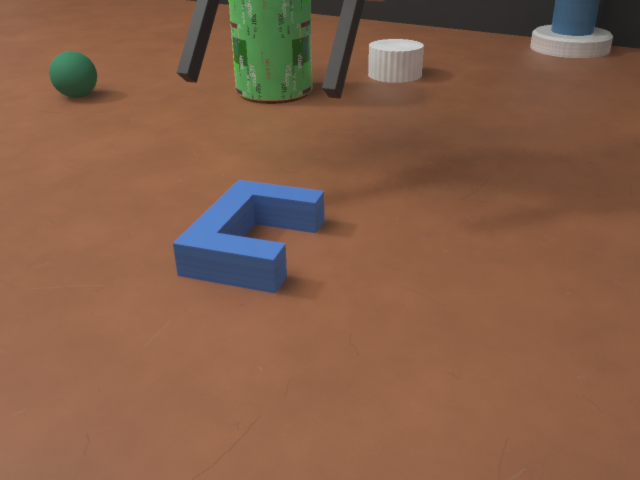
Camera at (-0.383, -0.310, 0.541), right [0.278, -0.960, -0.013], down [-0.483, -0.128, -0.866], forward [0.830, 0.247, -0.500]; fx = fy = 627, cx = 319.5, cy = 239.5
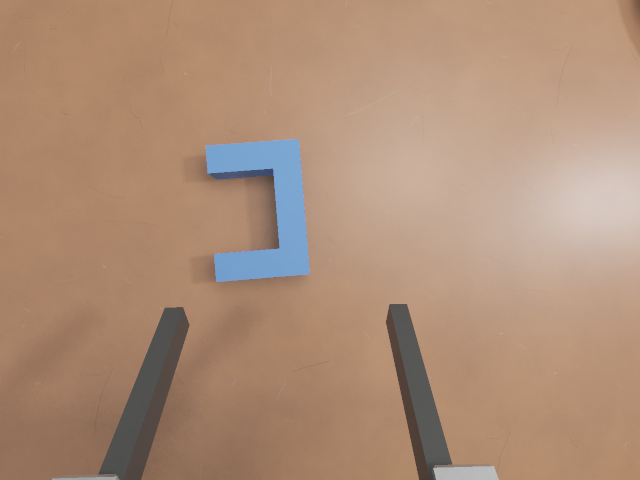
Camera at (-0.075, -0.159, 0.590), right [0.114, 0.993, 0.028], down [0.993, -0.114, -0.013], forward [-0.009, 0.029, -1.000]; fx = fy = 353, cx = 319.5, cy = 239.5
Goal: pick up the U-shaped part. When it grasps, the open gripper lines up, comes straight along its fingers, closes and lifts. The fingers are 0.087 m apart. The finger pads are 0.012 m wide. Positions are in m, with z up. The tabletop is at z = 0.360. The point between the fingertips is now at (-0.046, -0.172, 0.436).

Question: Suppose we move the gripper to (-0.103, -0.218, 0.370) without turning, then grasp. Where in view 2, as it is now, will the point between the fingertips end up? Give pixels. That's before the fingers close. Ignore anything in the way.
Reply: (211, 211)

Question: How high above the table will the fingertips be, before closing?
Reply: 0.010 m

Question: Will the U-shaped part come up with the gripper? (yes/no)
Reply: no
